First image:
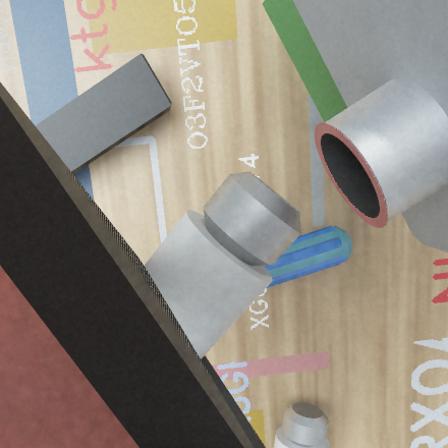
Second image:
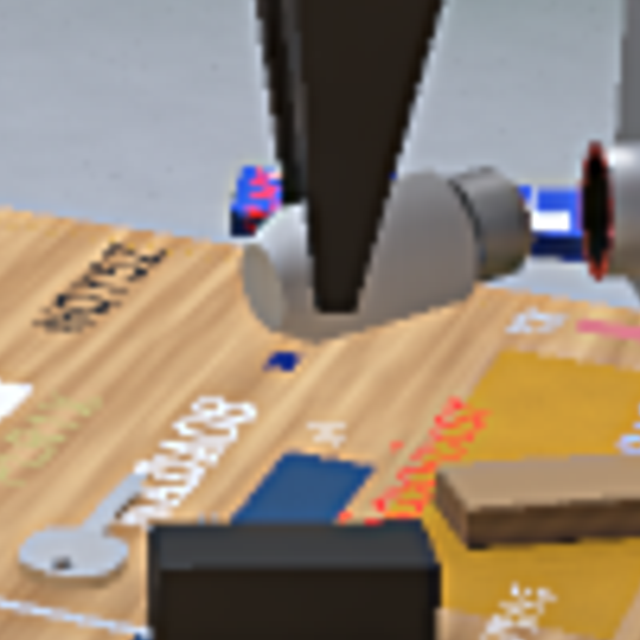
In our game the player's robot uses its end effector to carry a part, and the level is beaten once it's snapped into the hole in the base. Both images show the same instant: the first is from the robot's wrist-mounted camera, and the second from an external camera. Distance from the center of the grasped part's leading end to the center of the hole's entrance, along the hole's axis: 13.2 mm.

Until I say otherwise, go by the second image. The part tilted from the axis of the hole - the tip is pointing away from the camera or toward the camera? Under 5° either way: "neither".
away

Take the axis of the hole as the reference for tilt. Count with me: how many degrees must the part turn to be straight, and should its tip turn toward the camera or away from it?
16 degrees, toward the camera.

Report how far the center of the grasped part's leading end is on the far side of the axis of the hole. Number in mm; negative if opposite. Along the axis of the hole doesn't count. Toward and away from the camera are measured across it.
5.4

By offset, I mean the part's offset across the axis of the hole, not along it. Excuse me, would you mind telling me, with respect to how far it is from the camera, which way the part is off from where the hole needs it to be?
Too far from the camera

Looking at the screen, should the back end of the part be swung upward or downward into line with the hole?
upward
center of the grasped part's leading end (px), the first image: [274, 192]
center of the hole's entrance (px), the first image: [348, 176]
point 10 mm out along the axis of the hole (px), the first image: [304, 204]
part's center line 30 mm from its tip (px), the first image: [183, 300]
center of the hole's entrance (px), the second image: [596, 211]
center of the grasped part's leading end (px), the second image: [512, 216]
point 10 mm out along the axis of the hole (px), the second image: [538, 211]
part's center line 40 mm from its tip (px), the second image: [306, 274]
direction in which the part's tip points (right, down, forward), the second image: [0.90, -0.19, 0.39]
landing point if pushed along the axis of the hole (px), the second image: [588, 216]
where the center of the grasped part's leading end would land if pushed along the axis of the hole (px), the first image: [332, 155]

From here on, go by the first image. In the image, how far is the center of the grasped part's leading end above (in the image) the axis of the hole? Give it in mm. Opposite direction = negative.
5.2

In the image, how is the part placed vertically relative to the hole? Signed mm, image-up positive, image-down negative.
+5.2 mm

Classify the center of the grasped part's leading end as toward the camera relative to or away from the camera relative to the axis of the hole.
away

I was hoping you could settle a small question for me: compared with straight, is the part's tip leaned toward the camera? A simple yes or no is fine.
Yes
